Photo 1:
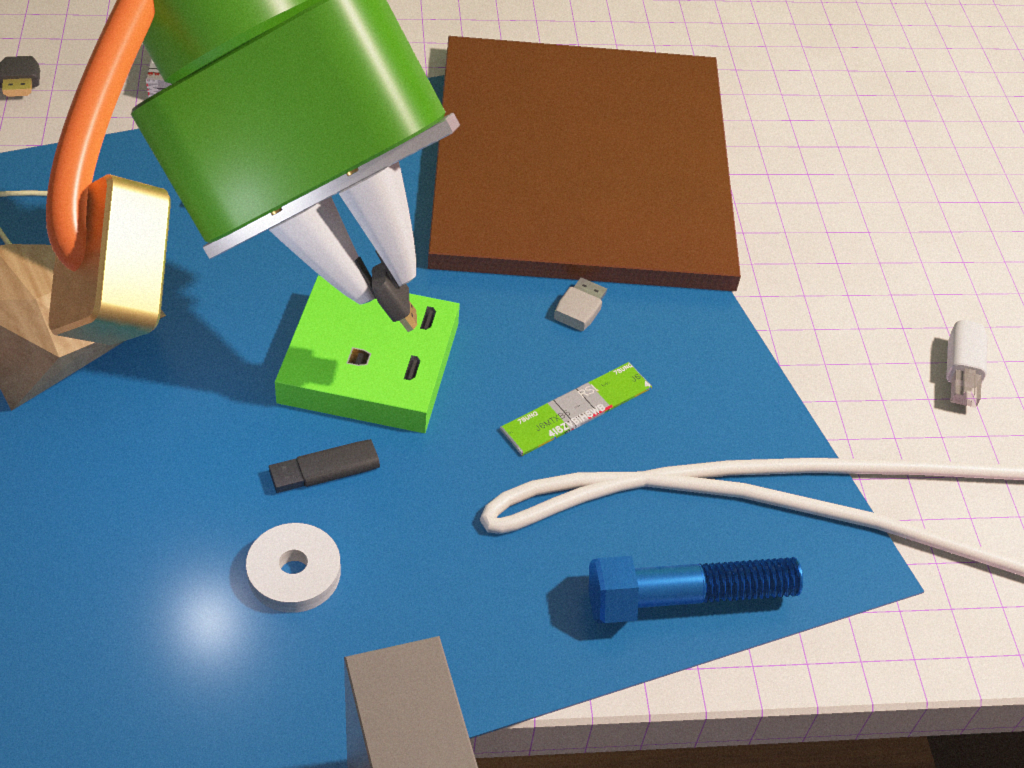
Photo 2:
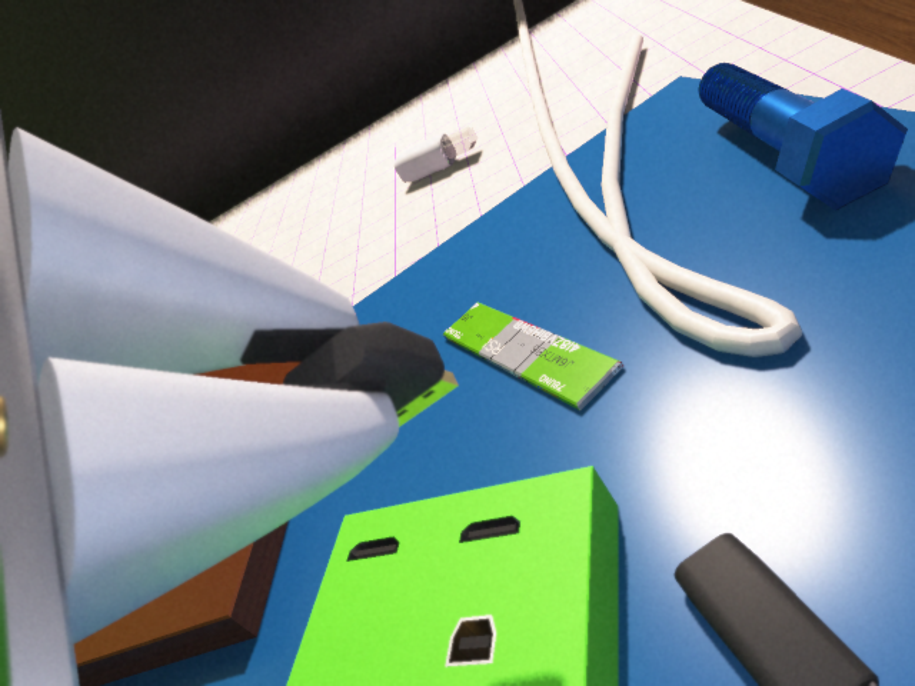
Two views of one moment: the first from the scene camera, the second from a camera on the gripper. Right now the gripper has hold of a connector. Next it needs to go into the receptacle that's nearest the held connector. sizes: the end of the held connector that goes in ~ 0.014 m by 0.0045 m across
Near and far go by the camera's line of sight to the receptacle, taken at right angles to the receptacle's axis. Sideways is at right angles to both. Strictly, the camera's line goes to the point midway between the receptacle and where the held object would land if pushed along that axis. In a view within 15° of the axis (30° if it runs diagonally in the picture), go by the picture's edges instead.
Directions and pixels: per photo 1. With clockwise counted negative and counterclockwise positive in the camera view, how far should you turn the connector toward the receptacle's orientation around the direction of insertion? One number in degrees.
-18.2°

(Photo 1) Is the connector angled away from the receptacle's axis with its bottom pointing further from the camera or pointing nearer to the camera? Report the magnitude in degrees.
nearer, 8.9 degrees

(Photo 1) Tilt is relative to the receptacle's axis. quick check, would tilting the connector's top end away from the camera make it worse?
yes

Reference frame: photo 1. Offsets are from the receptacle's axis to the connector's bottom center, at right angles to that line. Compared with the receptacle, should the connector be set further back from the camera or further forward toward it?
Further back

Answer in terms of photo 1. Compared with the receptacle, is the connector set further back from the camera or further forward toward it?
Further forward

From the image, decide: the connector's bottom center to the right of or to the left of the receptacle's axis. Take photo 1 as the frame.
left

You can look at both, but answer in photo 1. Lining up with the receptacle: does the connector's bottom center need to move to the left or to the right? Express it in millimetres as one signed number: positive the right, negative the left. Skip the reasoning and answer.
0.8

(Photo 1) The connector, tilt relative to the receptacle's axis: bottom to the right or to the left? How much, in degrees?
right, 32.2 degrees

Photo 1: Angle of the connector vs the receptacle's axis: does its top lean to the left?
yes
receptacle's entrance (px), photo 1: (412, 368)
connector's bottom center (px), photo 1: (412, 320)
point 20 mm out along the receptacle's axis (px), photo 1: (413, 337)
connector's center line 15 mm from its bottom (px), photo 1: (393, 294)
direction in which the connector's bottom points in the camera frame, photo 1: [0.47, 0.65, 0.60]
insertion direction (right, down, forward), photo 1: [-0.08, 0.64, 0.77]
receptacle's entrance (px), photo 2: (489, 528)
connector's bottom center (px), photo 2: (424, 396)
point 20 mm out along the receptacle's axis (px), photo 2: (442, 471)
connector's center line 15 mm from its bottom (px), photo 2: (371, 382)
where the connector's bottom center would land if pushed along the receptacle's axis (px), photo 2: (520, 520)
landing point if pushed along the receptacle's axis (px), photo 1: (410, 380)
